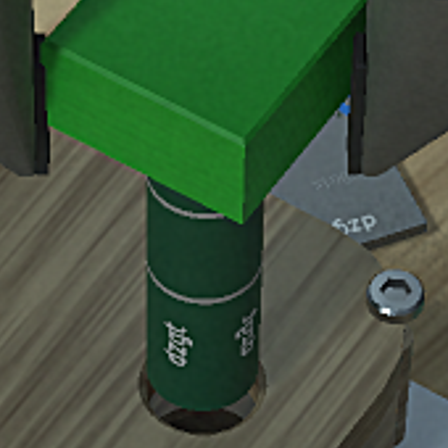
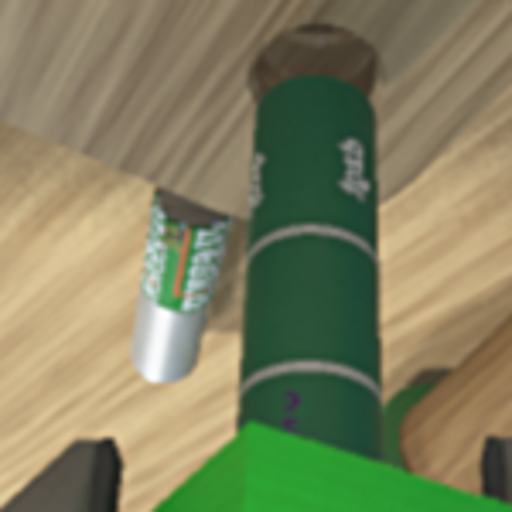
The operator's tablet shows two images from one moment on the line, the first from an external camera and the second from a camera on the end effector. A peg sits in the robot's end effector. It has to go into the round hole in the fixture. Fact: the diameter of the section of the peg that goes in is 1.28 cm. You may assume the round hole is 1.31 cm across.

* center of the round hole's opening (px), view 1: [202, 383]
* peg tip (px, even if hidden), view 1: [202, 375]
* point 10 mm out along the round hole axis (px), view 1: [203, 330]
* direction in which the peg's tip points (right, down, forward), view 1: [-0.01, 0.56, 0.83]
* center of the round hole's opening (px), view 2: [316, 80]
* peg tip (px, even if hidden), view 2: [315, 110]
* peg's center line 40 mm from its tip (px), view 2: [309, 437]
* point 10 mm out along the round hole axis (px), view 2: [315, 149]
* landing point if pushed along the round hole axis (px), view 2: [316, 89]
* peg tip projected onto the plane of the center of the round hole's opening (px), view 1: [201, 391]
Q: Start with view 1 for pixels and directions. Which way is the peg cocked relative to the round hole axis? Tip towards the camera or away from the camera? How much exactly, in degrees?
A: 0.0°
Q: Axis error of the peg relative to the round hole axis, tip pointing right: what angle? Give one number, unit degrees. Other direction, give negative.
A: 0.0
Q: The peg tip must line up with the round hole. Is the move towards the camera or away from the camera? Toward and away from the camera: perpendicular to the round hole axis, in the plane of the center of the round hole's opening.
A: away
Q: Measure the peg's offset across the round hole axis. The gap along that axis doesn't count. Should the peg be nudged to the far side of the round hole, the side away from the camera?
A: Yes
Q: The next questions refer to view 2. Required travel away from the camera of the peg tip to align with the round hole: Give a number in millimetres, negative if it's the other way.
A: -1.1
